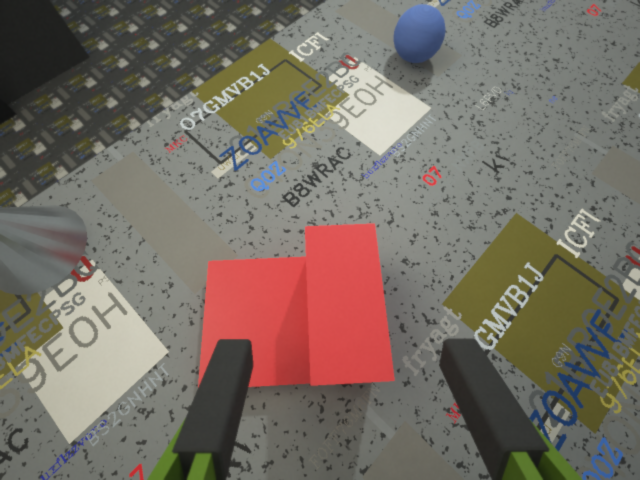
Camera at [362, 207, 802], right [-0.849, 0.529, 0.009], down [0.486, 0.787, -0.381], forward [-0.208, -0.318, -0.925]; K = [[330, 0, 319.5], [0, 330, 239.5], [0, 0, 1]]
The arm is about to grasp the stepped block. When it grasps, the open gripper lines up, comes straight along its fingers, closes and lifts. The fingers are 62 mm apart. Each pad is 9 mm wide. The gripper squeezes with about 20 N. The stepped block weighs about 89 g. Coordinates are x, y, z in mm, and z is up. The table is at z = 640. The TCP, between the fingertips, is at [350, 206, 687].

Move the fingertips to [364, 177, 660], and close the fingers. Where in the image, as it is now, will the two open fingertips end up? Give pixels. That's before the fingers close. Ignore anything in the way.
[203, 314] and [348, 314]

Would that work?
No
